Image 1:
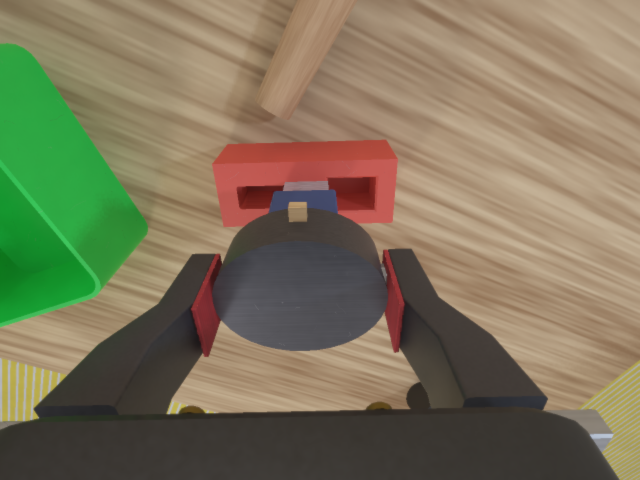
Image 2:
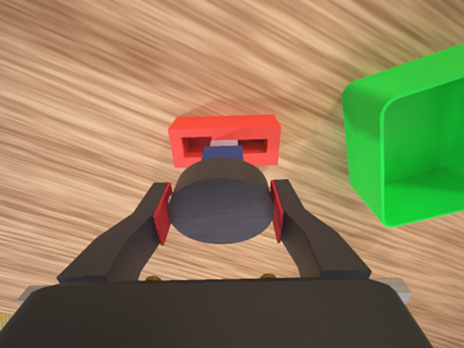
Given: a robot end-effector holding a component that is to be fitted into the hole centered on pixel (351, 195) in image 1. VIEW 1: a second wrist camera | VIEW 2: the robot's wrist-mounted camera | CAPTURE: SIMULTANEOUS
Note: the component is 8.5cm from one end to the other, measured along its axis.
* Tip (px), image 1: [307, 194]
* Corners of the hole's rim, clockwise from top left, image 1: [327, 178], [376, 177], [374, 210], [328, 211]
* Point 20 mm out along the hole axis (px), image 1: [354, 211]
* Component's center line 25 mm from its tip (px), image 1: [305, 216]
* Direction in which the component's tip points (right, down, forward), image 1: [0.00, -0.51, 0.86]
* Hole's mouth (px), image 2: [197, 147]
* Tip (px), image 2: [224, 148]
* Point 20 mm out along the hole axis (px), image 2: [194, 158]
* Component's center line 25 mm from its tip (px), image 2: [223, 161]
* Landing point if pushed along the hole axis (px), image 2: [224, 148]
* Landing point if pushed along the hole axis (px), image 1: [307, 194]
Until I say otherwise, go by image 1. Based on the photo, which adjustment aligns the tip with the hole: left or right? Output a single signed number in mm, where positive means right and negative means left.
23.2
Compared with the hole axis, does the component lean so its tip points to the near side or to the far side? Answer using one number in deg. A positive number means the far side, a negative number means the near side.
0.0
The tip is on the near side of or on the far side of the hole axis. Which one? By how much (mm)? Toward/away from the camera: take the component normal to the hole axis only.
2.0 mm to the near side
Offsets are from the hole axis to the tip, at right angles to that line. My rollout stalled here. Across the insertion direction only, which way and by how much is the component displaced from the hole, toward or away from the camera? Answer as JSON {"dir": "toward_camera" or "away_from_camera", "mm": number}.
{"dir": "toward_camera", "mm": 2.0}
